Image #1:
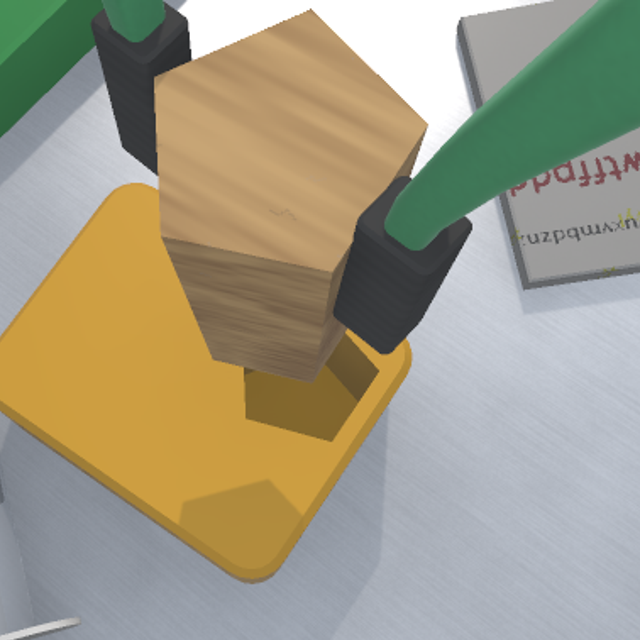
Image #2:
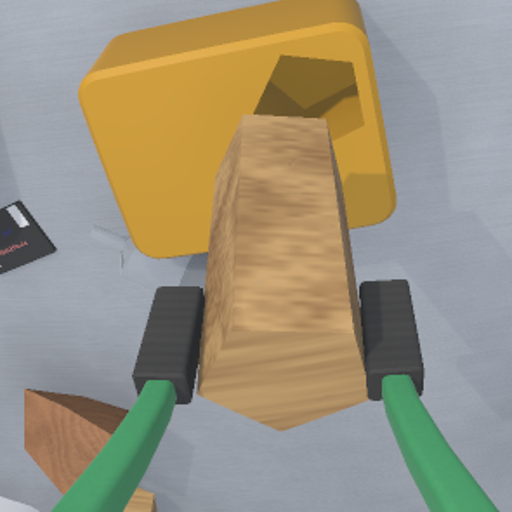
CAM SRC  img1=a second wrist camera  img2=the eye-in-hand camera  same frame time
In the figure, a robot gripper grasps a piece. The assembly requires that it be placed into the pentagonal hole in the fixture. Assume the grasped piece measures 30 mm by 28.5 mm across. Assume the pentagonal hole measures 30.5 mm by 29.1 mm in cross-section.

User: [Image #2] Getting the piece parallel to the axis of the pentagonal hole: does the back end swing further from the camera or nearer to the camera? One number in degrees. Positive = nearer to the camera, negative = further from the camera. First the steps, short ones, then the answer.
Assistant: Tip at (280, 163)
50 mm back along its center line: (285, 326)
If it were straight, that would be at (272, 307)
The difference has a component of 20.1 px further from the camera
At about 4.17 px/mm, that's 20.1 / 4.17 = 4.8 mm
Its back end leans asin(4.8 / 50) = 6° that way, so its tip points nearer to the camera
Answer: +6
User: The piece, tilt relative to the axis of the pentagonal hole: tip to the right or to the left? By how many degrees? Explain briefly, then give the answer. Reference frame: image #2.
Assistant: Tip at (280, 163)
50 mm back along its center line: (285, 326)
If it were straight, that would be at (272, 307)
The difference has a component of 13.1 px to the right
At about 5.75 px/mm, that's 13.1 / 5.75 = 2.3 mm
Its back end leans asin(2.3 / 50) = 3° that way, so its tip points to the left
Answer: 3 degrees left
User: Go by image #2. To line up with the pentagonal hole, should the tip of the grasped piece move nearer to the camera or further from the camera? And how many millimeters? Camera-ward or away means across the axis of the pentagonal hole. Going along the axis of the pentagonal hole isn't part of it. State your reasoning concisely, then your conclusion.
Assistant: Image #2: tip at (280, 163), pentagonal hole at (311, 103)
Image #1: tip at (279, 305), pentagonal hole at (304, 374)
Let g be the gap along the axis, d the offset away from image #2's camera, and s the offset to the right in image #2
s ≈ -7.3 mm
In image #2 it looks 13.7 mm out along the axis: 0.43 g + 0.9 d + 0.04 s = 13.7
In image #1 it looks 11.5 mm out along the axis: 0.3 g - 0.79 d - 0.54 s = 11.5
Solving: g = 29.3 mm, d = 1.6 mm
Answer: 1.6 mm nearer
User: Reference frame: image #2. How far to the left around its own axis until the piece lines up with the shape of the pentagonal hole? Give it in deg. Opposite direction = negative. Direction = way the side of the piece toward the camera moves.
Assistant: -1
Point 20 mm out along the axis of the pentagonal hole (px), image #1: (310, 344)
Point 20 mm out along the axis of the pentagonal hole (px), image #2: (311, 138)
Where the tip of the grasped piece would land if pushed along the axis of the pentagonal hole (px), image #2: (283, 108)
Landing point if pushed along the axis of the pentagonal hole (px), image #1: (275, 356)
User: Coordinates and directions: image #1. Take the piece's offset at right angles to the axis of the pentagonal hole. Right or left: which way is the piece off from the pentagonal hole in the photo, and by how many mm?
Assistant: Left, 6.7 mm
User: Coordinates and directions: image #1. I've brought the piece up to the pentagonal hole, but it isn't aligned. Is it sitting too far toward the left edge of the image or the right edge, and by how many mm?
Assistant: The left edge, 6.7 mm
